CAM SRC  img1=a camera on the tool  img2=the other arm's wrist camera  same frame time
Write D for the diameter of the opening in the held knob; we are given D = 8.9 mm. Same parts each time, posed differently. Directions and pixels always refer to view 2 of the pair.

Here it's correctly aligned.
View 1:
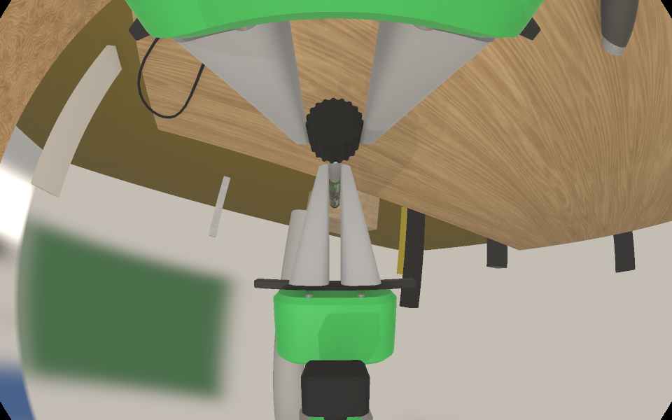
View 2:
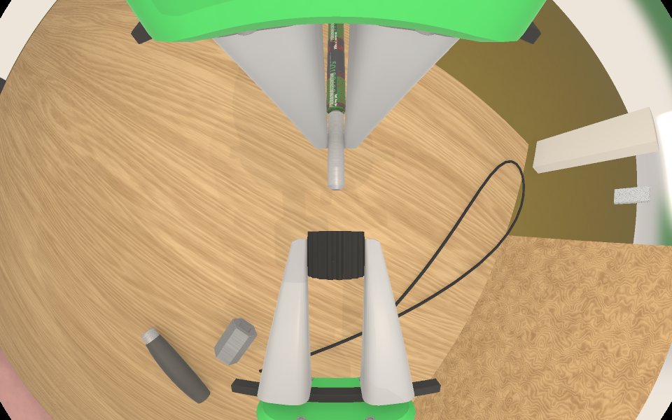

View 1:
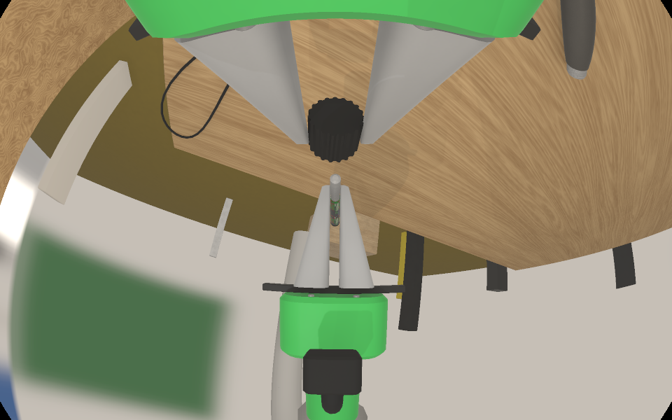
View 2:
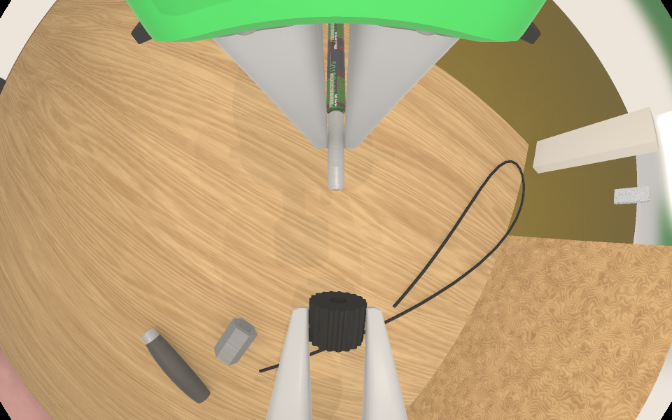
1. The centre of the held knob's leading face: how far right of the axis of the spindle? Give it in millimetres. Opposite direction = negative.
1.2
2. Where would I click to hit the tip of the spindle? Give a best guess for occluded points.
x=335, y=189
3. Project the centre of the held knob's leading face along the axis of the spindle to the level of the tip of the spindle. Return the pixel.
x=338, y=188

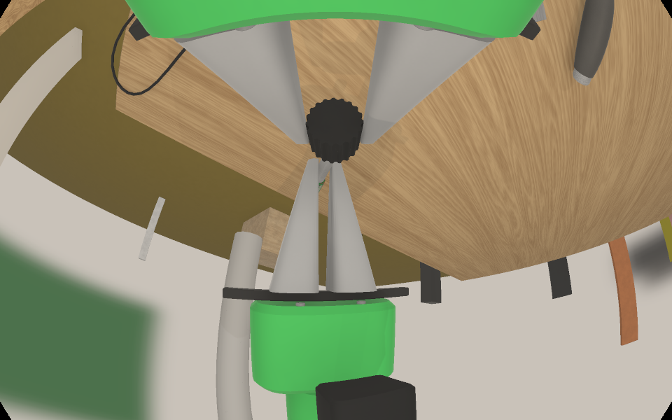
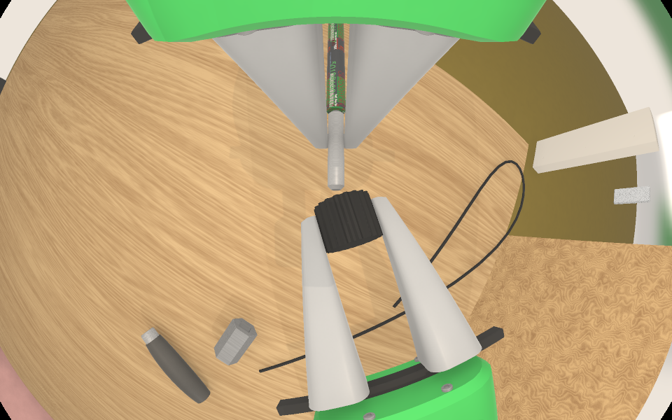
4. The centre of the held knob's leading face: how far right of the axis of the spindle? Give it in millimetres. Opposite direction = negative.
2.7
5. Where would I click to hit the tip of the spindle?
x=335, y=189
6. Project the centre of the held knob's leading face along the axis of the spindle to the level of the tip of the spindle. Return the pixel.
x=341, y=188
